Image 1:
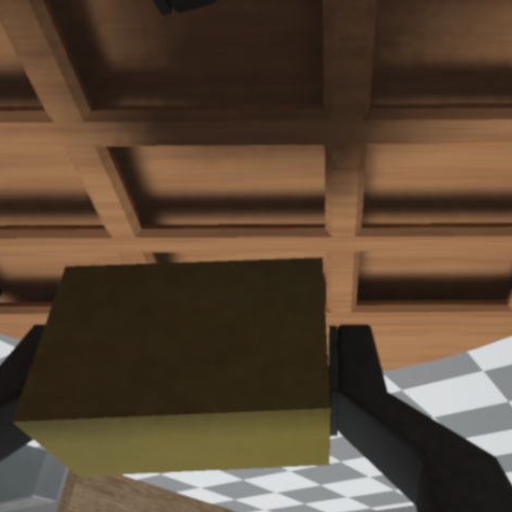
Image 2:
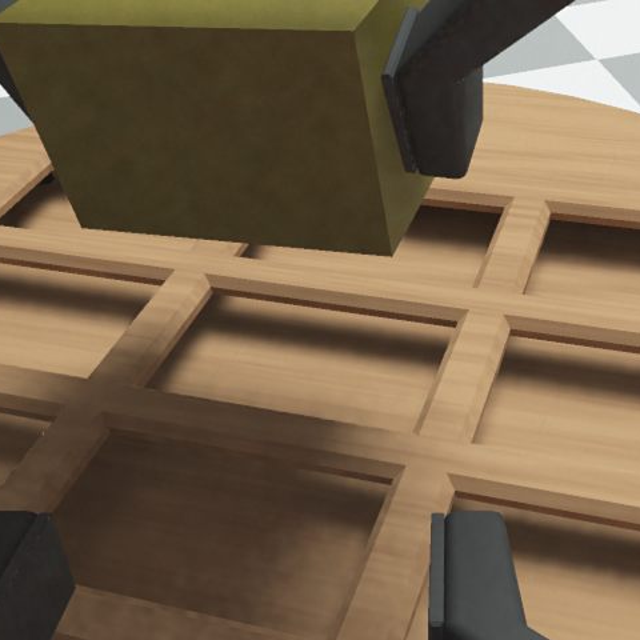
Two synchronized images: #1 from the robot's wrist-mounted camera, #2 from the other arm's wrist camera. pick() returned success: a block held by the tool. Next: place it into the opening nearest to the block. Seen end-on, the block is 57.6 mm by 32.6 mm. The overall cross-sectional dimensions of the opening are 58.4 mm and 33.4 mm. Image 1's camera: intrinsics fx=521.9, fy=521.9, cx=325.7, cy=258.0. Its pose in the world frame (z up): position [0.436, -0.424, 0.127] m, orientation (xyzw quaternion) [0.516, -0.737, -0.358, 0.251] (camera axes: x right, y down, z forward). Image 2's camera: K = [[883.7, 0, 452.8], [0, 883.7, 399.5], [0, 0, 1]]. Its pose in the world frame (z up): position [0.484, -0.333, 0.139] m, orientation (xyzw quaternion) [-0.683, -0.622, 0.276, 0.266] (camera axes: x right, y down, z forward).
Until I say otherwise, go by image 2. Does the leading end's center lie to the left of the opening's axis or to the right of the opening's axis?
right
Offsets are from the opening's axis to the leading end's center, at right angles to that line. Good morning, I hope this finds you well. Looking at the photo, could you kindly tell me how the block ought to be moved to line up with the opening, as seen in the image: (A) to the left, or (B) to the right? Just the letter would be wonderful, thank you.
A
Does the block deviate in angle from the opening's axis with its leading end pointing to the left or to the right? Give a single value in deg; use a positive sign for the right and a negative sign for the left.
3
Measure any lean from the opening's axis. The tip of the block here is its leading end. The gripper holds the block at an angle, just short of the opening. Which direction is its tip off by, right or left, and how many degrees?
Right, 3 degrees
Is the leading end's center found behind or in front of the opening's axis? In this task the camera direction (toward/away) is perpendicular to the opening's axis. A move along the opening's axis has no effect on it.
behind
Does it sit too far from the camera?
Yes.
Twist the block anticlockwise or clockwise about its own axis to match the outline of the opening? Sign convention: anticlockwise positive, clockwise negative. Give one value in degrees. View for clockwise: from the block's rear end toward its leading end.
0
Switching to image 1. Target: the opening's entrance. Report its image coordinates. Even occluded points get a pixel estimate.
[224, 195]
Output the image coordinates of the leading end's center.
[207, 302]
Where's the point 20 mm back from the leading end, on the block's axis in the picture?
[198, 376]
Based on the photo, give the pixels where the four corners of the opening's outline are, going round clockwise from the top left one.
[104, 151], [324, 149], [325, 232], [140, 233]
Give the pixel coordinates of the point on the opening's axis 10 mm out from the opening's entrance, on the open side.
[219, 221]
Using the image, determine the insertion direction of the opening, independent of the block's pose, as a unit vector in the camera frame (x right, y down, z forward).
[0.00, -0.79, 0.62]
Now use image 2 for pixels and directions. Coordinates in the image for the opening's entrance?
[300, 345]
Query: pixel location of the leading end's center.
[269, 189]
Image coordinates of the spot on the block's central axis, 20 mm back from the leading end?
[239, 81]
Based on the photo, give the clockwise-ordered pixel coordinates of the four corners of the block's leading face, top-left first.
[171, 135], [448, 151], [392, 257], [81, 228]
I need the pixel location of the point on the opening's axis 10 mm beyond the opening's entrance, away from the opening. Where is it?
[291, 307]
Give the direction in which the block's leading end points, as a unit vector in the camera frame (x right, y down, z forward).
[0.09, 0.70, 0.70]
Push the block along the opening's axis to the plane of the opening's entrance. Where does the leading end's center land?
[302, 341]
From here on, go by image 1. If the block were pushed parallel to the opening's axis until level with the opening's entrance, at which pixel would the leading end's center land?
[224, 198]
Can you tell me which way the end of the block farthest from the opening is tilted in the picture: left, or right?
Right
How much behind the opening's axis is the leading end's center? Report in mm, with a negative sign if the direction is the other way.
1.4
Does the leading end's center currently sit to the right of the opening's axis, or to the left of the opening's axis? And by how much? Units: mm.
right, 0.3 mm
